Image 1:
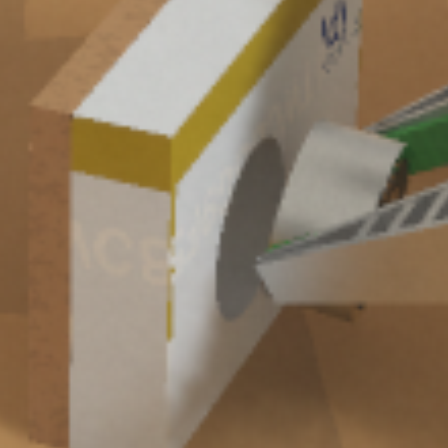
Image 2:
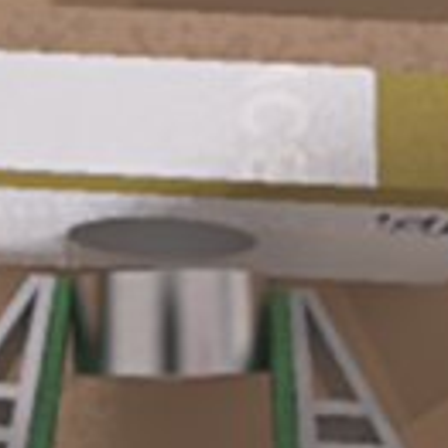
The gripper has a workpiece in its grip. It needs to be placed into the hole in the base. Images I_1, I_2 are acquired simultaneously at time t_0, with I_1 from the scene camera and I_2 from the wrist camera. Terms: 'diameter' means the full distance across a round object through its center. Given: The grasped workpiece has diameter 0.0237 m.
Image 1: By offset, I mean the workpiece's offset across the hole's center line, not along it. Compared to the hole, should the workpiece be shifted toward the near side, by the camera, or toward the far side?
Toward the far side, 1.2 mm.

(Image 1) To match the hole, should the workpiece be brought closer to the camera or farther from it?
Farther

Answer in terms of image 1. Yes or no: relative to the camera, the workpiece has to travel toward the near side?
No

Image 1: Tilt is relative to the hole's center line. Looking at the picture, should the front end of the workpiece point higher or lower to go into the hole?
lower

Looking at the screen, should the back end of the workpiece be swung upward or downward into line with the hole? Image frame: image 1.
upward

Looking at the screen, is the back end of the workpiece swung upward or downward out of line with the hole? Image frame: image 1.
downward

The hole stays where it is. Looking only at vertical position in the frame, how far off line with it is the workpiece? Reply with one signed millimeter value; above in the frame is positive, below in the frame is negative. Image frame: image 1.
+3.9 mm

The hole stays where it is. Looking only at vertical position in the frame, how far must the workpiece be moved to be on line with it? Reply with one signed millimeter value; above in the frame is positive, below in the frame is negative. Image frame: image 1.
-3.9 mm

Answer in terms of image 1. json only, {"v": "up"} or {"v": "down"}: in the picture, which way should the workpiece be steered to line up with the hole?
{"v": "down"}

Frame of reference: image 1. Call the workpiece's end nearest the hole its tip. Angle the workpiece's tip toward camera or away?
away

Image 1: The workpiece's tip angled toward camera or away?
toward

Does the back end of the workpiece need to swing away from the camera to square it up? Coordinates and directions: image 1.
No
